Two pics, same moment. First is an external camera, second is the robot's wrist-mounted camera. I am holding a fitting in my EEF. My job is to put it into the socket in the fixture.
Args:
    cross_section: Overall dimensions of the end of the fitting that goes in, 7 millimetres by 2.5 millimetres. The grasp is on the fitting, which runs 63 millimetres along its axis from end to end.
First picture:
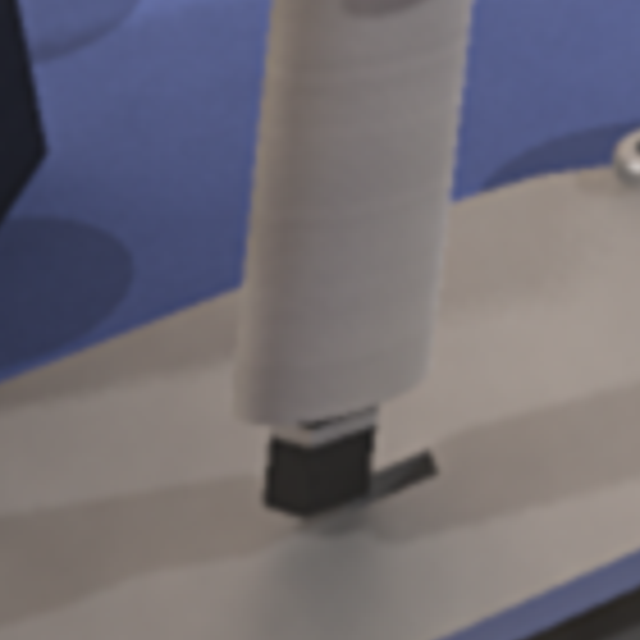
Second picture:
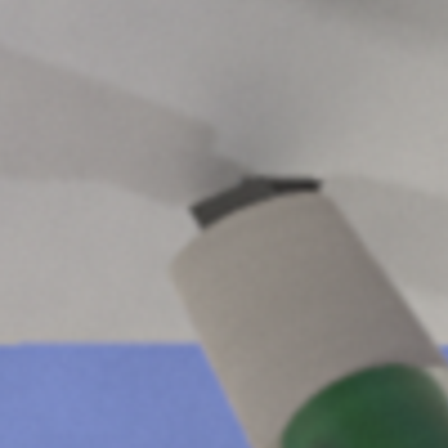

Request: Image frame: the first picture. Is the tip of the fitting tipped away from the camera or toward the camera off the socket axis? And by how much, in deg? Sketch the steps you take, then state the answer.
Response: If it were straight, the fitting would be seen about 58° from end-on
It's seen about 65° from end-on
Its back end leans 65 - 58 = 7° away from the camera, so its tip points toward the camera
So: 7° toward
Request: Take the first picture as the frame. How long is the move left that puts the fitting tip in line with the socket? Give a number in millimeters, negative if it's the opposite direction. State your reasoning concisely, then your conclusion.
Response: Tip at (320, 500), socket at (385, 482)
Gap along the axis ≈ 0.9 mm
Pushed straight in, it lands at (322, 513)
Its miss has a component of 67.0 px left
Scale that way ≈ 17.43 px/mm
Offset = 67.0 / 17.43 = 3.8 mm
So: -3.8
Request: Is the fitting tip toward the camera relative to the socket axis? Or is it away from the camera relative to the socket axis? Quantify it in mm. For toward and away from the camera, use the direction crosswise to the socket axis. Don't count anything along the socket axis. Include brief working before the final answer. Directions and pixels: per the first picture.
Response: The first picture: tip at (320, 500), socket at (385, 482)
The second picture: tip at (229, 201), socket at (280, 191)
Let g be the gap along the axis, d the offset away from the first picture's camera, and s the offset to the right in the first picture
s ≈ -3.8 mm
In the first picture it looks -0.3 mm out along the axis: 0.85 g + 0.53 d + 0.01 s = -0.3
In the second picture it looks 0.5 mm out along the axis: 0.48 g - 0.78 d + 0.4 s = 0.5
Solving: g = 0.9 mm, d = -2.0 mm
So: 2.0 mm toward
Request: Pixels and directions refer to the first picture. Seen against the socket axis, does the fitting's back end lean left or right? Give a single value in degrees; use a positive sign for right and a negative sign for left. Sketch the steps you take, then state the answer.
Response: Tip at (320, 500)
20 mm back along its center line: (355, 172)
If it were straight, that would be at (267, 195)
The difference has a component of 90.7 px right
At about 18.01 px/mm, that's 90.7 / 18.01 = 5.0 mm
Its back end leans asin(5.0 / 20) = 14° that way, so its tip points left
So: +14
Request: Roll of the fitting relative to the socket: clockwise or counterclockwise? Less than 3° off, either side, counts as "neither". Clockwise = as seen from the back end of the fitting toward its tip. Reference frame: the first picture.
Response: counterclockwise
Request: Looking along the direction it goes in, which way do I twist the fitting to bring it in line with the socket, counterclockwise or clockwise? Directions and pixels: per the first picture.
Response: Twist it 19° clockwise.
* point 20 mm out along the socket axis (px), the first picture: (335, 180)
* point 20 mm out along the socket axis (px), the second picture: (288, 320)
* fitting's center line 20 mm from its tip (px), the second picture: (304, 325)
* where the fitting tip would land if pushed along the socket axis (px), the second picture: (229, 196)
